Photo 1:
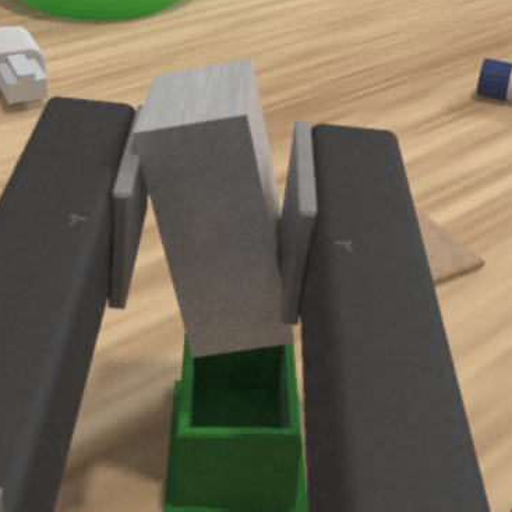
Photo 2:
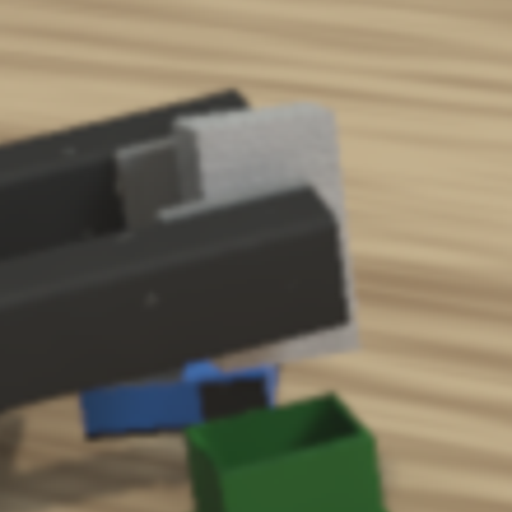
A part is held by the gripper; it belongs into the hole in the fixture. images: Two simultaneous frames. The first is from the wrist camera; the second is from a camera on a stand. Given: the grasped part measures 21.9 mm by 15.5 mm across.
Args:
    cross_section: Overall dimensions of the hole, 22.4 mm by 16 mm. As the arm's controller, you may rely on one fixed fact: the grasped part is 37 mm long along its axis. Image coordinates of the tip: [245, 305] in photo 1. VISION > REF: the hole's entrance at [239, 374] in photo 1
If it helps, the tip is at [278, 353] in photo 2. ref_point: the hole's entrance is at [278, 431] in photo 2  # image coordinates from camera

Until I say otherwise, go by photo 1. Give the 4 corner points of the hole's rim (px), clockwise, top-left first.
[193, 327], [284, 328], [291, 428], [187, 427]

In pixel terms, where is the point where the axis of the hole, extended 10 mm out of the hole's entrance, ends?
[241, 327]

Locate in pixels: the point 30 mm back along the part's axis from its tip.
[207, 138]

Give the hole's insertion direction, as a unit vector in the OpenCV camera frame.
[-0.05, 0.90, 0.44]

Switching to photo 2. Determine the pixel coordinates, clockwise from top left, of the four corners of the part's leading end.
[198, 356], [332, 335], [360, 350], [223, 372]

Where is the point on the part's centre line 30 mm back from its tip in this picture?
[258, 163]

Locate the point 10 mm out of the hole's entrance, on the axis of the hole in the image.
[271, 373]

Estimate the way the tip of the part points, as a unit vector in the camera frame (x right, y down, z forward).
[0.10, 0.99, 0.11]

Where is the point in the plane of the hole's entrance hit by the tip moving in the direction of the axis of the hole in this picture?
[288, 430]

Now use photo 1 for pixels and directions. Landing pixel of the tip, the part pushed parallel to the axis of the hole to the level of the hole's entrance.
[242, 368]

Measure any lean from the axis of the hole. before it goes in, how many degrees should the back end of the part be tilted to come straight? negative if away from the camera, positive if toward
+4°

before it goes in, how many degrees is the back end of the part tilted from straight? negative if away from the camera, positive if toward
-4°

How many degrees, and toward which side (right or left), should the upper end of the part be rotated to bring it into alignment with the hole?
13° to the right

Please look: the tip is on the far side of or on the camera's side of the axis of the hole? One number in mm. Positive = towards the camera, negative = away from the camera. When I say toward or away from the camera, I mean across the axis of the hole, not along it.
-1.5

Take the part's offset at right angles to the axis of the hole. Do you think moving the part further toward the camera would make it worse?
No

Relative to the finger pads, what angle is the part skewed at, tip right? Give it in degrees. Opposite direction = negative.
17

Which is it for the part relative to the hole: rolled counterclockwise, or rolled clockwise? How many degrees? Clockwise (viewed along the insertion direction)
Clockwise, 2°

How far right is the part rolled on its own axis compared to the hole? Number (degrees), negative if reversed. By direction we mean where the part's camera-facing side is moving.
-2
